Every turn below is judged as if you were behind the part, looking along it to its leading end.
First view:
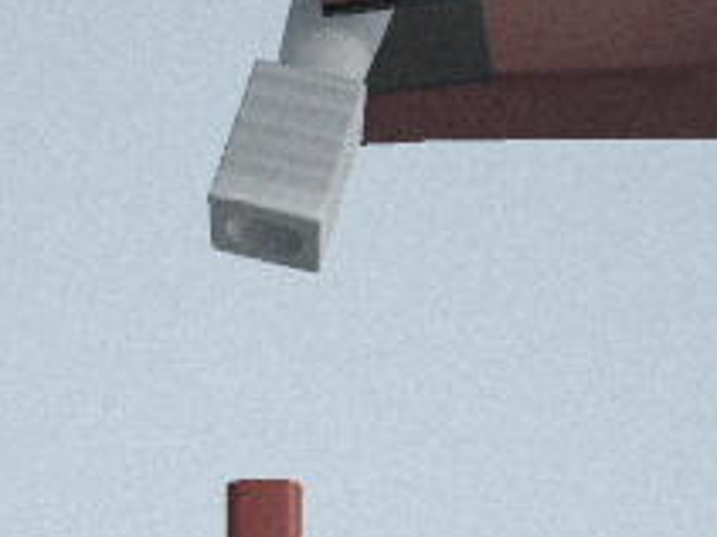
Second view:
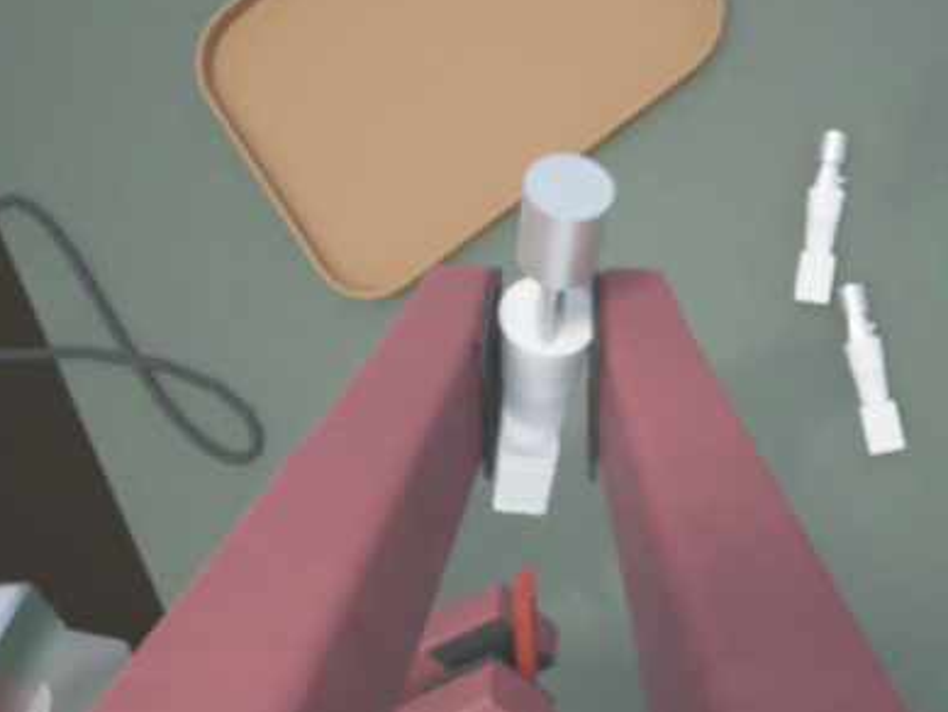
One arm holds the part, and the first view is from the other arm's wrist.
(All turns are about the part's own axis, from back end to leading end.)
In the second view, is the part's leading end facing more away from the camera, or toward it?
away
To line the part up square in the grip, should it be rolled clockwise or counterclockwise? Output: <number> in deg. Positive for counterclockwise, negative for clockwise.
+1
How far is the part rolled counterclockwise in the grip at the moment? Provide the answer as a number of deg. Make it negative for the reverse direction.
-1
